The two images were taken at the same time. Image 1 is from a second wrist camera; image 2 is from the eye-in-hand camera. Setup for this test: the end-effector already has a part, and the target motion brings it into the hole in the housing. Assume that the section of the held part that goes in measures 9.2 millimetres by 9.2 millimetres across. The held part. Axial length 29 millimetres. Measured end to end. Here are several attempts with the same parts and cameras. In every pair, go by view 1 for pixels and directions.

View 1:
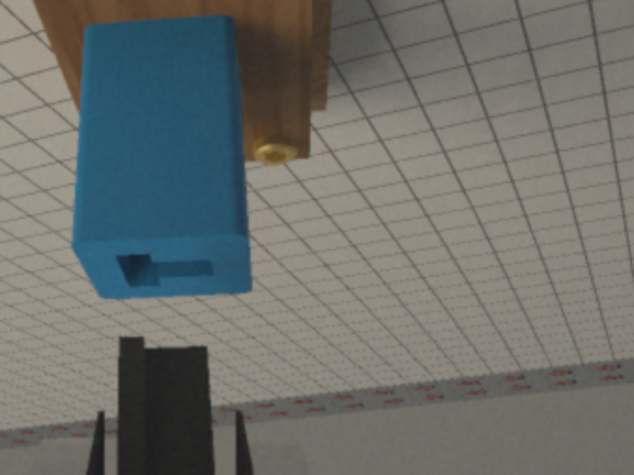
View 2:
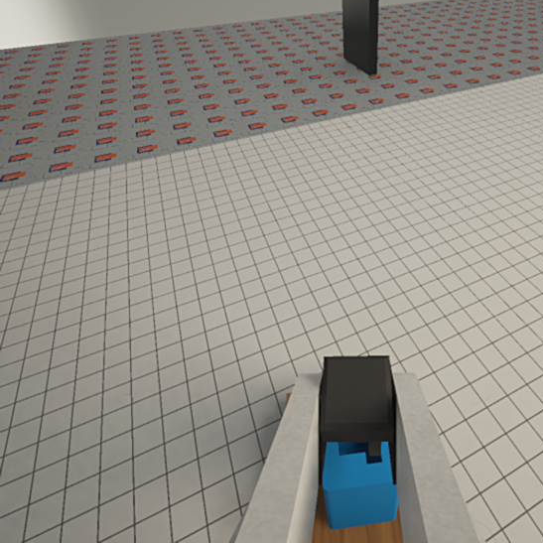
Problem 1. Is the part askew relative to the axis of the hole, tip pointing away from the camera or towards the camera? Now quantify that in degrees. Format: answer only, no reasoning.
9° away

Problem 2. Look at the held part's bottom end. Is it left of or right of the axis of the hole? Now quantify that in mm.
0.4 mm left

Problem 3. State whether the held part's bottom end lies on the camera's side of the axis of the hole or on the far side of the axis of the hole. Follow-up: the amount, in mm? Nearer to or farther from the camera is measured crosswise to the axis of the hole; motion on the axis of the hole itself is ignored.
2.1 mm to the camera's side

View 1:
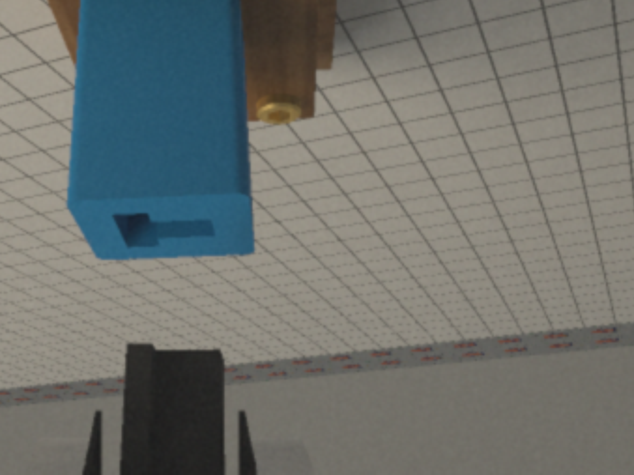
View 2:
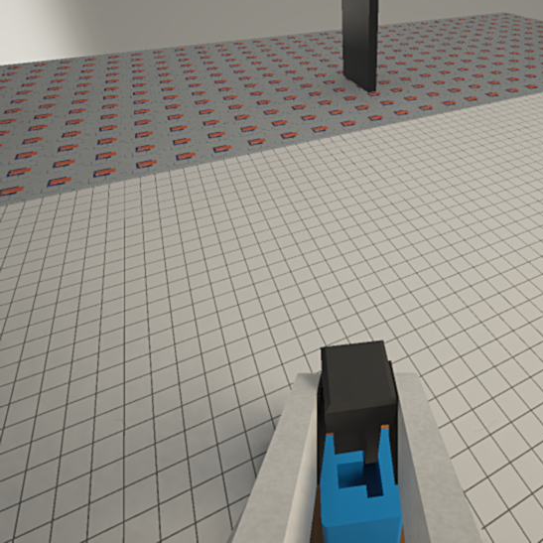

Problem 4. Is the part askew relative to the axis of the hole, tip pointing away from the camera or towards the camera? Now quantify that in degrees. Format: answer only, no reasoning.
1° away

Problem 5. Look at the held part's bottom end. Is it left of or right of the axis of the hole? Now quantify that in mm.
1.2 mm right

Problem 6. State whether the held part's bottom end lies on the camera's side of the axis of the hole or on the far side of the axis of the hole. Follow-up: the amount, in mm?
1.2 mm to the far side

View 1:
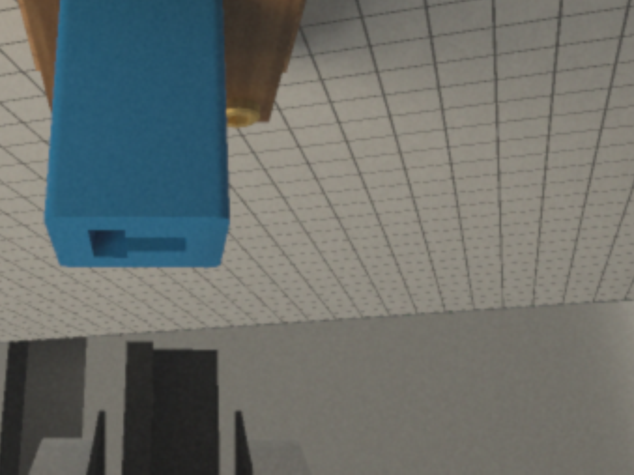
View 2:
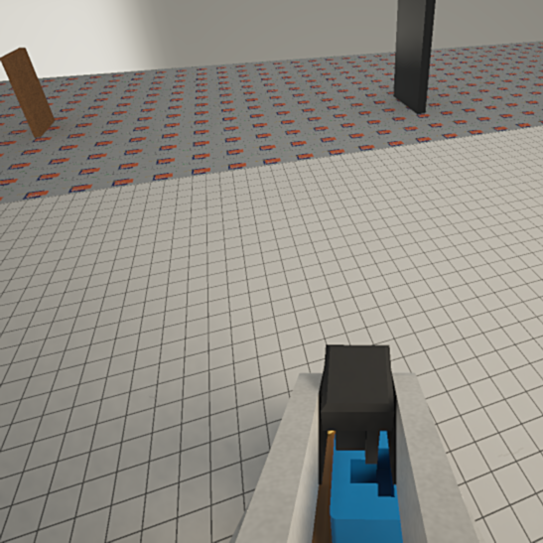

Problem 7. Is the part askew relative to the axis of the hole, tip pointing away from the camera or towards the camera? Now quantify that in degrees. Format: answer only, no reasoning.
6° away

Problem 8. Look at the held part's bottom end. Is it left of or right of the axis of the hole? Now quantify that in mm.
3.7 mm right

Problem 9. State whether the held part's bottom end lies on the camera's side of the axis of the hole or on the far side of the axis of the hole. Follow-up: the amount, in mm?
1.1 mm to the far side
